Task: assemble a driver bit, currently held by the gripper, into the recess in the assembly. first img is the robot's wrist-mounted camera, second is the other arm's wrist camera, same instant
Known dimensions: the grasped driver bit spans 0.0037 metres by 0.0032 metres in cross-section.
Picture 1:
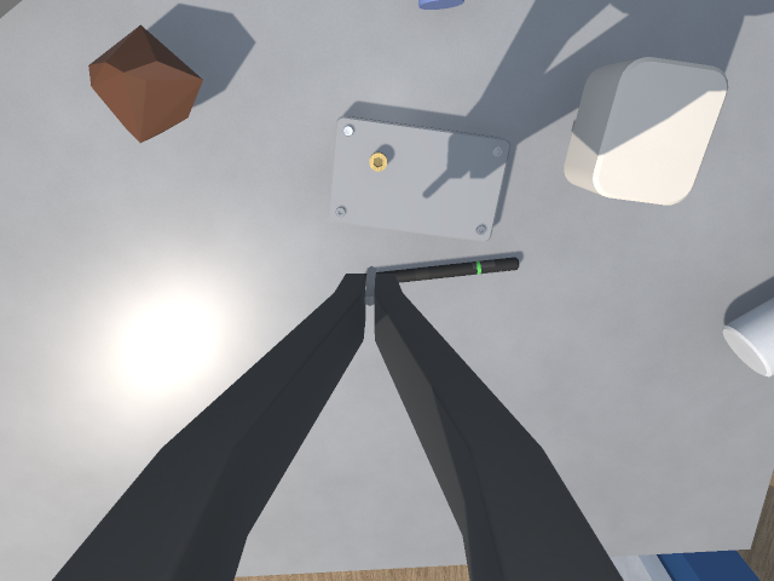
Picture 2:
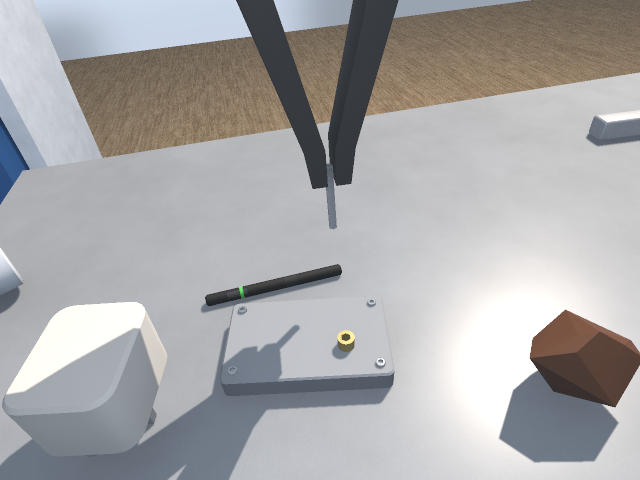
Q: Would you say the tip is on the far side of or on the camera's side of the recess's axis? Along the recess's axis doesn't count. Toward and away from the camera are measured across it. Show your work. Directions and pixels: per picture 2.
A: Tip at (333, 227), recess at (345, 337)
Gap along the axis ≈ 32.7 mm
Pushed straight in, it lands at (336, 279)
Its miss has a component of 58.0 px away from the camera
Scale that way ≈ 1.63 px/mm
Offset = 58.0 / 1.63 = 35.6 mm
Answer: far side

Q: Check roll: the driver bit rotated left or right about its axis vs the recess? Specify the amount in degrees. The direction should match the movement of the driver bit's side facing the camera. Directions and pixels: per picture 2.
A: Hard to tell from this view: somewhere between 14 deg left and 17 deg right. A closer look or another angle would help.
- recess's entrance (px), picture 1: (378, 162)
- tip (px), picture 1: (371, 270)
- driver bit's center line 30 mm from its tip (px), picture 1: (370, 299)
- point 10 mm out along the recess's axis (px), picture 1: (377, 164)
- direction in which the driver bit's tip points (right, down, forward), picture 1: [-0.02, -0.34, 0.94]
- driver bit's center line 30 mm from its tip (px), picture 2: (328, 169)
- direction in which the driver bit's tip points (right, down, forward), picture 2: [0.08, 0.75, 0.65]
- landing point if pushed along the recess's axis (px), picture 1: (373, 246)
